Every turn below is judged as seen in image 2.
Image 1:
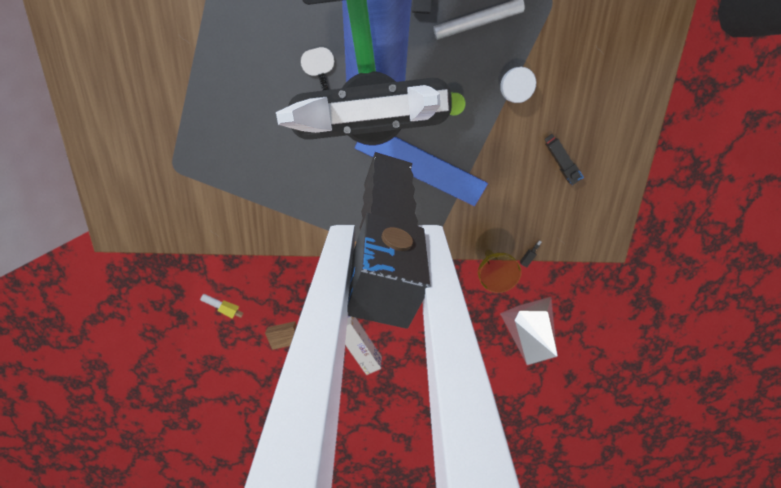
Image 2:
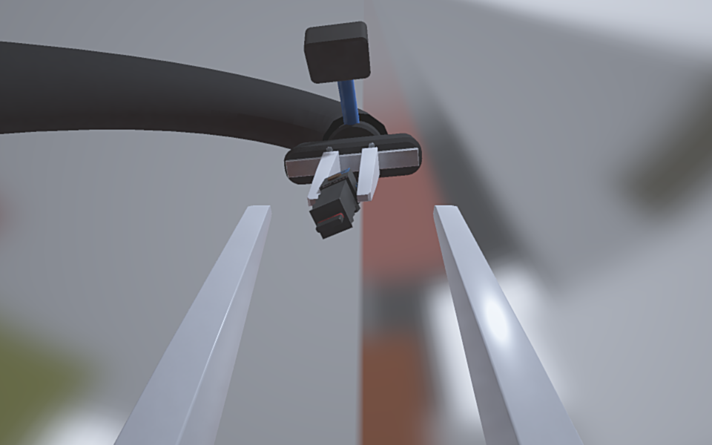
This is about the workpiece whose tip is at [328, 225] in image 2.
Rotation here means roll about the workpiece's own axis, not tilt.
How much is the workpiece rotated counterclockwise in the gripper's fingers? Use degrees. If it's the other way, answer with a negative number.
18
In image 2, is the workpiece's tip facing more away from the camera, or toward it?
toward
